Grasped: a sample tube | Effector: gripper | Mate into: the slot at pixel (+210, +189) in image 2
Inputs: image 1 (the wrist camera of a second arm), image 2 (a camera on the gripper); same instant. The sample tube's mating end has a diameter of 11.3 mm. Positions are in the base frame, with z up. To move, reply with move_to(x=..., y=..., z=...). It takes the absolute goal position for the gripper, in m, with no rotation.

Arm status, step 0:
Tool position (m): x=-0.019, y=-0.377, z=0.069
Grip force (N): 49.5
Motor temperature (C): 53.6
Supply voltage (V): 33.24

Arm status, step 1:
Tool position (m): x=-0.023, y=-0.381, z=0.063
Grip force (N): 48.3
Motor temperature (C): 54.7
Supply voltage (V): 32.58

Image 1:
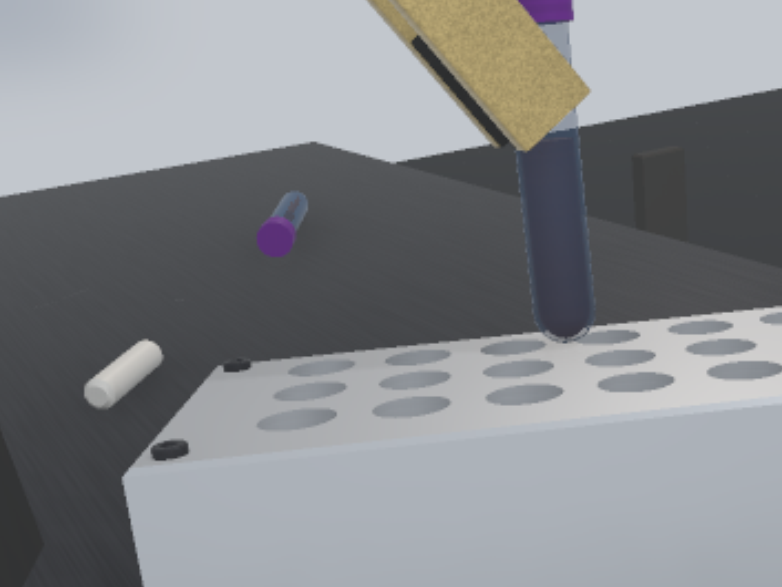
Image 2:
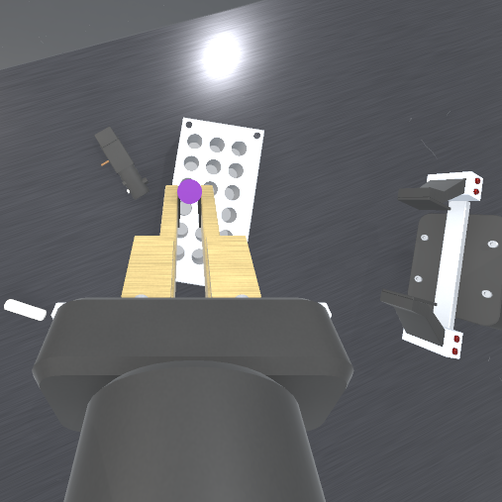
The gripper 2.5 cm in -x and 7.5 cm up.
move_to(x=-0.048, y=-0.381, z=0.138)
